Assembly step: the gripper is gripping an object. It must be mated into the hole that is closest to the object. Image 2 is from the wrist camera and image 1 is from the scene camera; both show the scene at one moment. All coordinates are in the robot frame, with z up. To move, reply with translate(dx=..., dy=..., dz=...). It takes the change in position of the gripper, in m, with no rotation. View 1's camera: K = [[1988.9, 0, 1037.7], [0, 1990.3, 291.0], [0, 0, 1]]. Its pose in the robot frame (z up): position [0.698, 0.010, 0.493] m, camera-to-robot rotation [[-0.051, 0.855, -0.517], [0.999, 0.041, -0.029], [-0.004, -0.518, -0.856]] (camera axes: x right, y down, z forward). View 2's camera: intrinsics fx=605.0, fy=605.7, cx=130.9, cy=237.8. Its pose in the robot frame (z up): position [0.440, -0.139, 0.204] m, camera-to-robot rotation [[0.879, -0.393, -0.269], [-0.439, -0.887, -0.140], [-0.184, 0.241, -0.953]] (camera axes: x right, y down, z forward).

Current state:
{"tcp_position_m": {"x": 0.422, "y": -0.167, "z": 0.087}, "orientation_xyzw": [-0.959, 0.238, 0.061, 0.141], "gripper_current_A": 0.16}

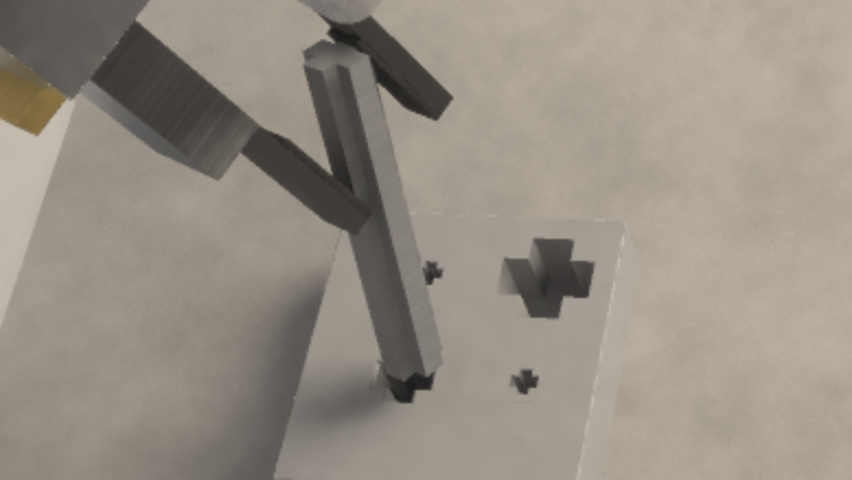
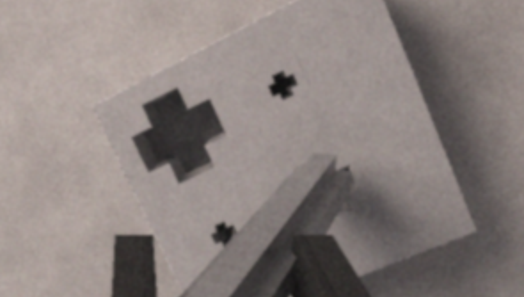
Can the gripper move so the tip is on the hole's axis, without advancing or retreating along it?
translate(dx=0.001, dy=-0.005, dz=0.000)
